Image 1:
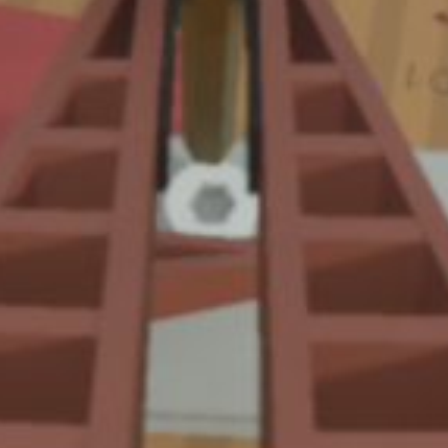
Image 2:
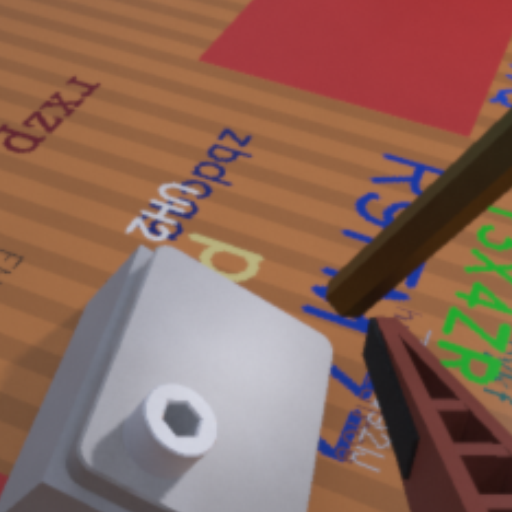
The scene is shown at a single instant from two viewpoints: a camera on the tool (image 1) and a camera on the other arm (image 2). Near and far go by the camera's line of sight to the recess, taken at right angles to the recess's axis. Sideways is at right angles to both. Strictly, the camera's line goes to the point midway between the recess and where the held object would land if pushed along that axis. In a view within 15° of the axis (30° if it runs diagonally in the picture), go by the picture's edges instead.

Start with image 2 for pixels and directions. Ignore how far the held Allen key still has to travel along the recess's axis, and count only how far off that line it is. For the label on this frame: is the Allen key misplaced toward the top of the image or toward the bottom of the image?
Bottom
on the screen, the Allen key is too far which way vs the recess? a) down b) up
a
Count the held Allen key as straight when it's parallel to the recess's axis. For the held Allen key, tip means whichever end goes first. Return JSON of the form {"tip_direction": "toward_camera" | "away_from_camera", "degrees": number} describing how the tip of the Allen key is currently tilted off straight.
{"tip_direction": "away_from_camera", "degrees": 2}
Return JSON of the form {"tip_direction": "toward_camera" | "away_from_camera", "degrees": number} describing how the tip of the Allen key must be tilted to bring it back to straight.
{"tip_direction": "toward_camera", "degrees": 2}
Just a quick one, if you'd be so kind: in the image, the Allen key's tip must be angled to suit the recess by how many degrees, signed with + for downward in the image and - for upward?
+2°
